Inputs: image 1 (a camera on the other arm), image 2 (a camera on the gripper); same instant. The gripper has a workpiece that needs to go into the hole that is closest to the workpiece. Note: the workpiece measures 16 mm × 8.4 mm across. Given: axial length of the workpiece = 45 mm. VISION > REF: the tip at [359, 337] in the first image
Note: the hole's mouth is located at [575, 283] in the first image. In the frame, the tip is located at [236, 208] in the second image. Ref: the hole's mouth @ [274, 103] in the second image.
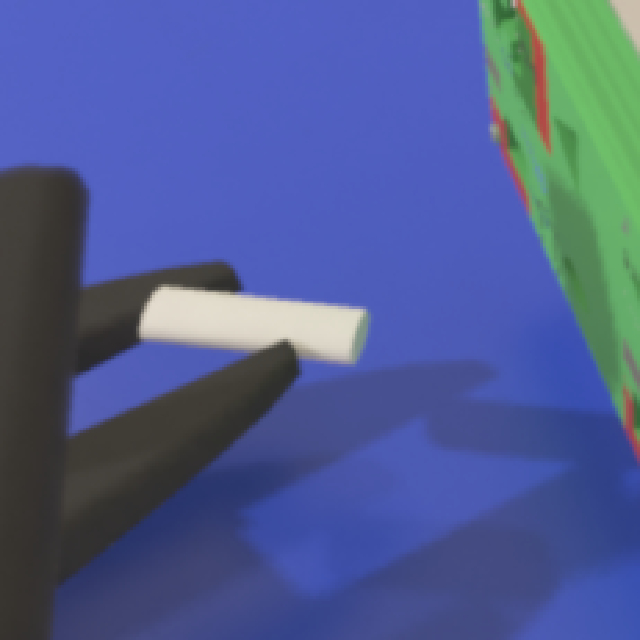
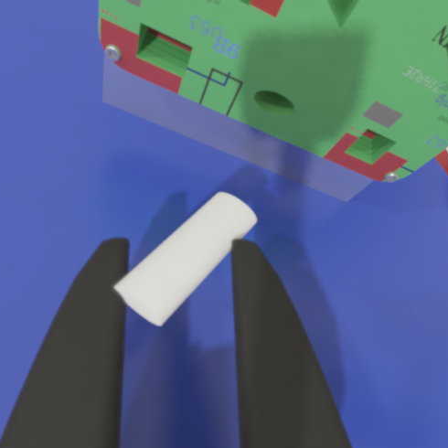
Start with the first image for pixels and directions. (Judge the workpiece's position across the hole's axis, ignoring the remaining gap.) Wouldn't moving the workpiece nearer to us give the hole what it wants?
Yes
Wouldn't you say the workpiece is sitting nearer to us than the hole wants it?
No
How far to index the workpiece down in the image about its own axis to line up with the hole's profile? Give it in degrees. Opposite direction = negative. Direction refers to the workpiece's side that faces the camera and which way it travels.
13
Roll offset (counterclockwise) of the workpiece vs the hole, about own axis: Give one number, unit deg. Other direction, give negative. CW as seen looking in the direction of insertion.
13
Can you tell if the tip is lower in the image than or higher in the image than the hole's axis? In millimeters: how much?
1.4 mm higher
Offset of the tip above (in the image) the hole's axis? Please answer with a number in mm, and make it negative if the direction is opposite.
1.4
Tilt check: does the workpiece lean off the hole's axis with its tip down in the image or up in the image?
Down
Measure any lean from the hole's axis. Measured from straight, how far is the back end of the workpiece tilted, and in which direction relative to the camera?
17°, away from the camera
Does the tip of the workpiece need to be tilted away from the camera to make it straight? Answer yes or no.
yes
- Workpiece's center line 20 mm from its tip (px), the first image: [269, 326]
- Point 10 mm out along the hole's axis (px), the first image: [532, 295]
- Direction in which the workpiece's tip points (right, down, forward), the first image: [0.99, 0.11, -0.06]
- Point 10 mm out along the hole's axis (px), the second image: [271, 122]
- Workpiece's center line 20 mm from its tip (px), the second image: [198, 245]
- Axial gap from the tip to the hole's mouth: 47.3 mm
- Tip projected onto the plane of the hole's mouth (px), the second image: [256, 106]
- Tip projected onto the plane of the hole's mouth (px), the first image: [568, 278]
